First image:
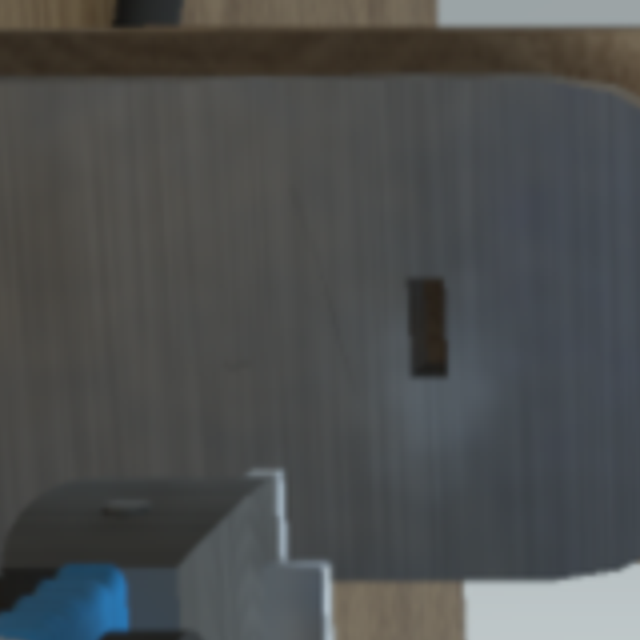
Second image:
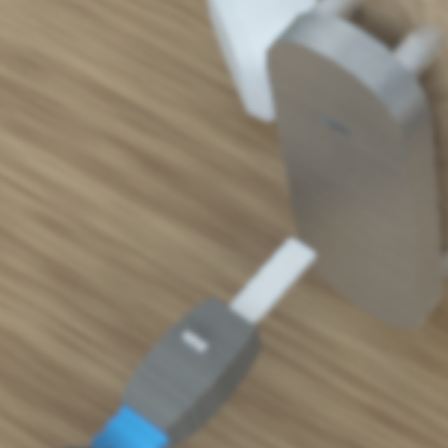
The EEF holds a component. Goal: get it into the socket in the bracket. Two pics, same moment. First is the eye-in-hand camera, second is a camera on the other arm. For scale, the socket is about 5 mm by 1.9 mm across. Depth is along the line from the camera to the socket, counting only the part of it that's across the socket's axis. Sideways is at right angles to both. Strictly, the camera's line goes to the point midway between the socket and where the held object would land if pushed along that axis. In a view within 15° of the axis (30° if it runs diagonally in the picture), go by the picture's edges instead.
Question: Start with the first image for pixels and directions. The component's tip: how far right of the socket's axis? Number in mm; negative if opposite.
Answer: -5.1
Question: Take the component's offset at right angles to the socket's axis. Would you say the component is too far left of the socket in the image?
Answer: Yes
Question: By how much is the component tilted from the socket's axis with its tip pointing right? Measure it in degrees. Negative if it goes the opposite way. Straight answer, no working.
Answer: 0
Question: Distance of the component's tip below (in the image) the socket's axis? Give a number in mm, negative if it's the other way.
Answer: 6.5
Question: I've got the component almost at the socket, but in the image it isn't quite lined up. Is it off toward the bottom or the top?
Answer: bottom
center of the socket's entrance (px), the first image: (427, 328)
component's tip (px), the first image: (271, 516)
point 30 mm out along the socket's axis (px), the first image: (324, 420)
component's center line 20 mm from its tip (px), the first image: (176, 603)
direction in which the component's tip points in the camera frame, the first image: [-0.01, -0.23, 0.97]
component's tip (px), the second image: (303, 247)
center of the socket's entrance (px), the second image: (334, 125)
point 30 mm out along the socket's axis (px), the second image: (199, 277)
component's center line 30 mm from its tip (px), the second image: (160, 407)
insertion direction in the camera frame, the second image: [0.59, -0.67, 0.45]
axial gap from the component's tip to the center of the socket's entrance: 16.3 mm
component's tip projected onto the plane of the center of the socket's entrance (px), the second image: (373, 166)
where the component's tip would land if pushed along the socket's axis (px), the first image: (331, 457)
